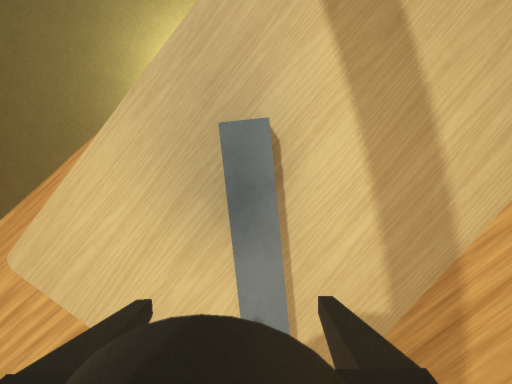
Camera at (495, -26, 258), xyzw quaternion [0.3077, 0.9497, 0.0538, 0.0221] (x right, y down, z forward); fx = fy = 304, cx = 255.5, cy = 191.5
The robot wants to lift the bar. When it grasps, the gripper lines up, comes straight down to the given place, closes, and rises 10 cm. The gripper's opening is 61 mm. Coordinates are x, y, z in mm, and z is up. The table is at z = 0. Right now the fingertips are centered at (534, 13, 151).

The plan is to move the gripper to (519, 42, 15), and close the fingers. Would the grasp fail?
Yes.

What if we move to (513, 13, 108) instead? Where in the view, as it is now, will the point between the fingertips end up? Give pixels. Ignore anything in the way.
(274, 239)

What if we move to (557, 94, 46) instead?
(286, 338)

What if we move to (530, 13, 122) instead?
(246, 270)

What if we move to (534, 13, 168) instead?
(230, 332)
